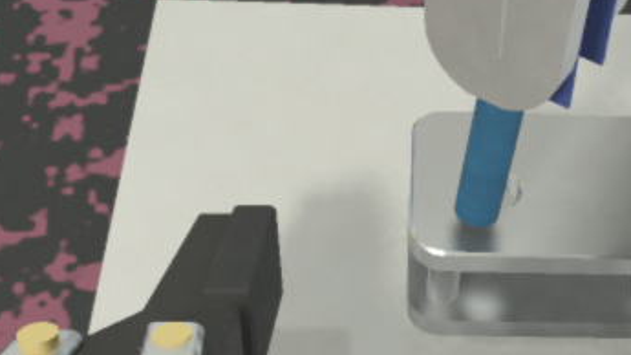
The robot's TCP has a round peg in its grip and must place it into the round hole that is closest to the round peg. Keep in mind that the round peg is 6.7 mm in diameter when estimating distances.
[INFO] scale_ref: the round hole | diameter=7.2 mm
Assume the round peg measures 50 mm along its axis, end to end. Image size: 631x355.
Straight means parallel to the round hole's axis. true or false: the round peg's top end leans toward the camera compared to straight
false
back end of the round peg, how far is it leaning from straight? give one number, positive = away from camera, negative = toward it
+7°
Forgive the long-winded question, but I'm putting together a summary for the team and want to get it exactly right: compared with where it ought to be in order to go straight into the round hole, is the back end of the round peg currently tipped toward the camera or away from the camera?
Away
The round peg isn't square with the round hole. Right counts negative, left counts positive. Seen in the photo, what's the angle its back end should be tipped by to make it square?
4°
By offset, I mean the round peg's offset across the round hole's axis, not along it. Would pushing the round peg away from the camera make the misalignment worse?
No
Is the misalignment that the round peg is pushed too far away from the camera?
No
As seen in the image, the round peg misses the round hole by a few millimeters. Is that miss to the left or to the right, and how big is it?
To the left, 3 mm
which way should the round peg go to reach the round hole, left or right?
right
